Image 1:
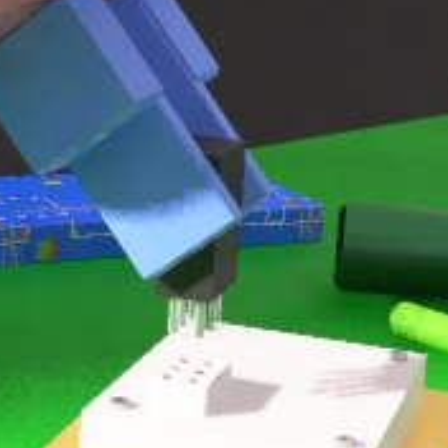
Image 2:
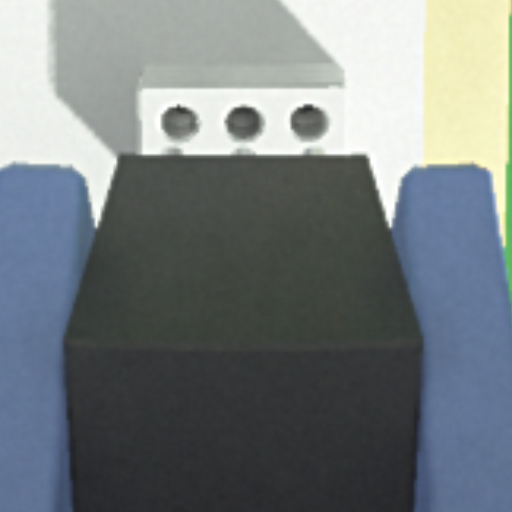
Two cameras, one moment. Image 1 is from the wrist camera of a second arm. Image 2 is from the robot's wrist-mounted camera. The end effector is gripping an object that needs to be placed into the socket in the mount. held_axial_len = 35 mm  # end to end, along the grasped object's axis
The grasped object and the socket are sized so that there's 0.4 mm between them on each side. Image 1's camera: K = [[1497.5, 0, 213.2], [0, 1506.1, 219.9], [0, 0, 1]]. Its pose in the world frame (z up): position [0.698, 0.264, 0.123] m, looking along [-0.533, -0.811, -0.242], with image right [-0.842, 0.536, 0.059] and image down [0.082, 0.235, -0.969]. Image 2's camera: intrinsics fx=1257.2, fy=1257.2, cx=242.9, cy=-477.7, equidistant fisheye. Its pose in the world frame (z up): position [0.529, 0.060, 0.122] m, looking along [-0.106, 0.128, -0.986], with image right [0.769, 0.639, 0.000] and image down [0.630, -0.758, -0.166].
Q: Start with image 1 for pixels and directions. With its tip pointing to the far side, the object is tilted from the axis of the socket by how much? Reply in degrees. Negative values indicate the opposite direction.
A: 0
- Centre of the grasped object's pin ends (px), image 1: (194, 326)
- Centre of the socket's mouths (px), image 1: (192, 370)
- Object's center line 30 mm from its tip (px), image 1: (203, 172)
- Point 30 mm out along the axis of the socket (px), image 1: (200, 218)
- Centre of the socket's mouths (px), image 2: (243, 152)
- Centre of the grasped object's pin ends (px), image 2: (243, 191)
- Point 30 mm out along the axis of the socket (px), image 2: (243, 317)
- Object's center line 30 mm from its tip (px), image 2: (243, 391)
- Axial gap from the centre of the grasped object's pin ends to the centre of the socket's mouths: 0.88 cm
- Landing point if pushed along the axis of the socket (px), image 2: (243, 153)
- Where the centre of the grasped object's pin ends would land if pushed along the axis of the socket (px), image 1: (191, 370)
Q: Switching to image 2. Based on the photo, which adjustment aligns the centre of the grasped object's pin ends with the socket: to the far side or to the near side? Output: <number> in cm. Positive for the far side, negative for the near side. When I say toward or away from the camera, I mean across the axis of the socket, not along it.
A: 0.00
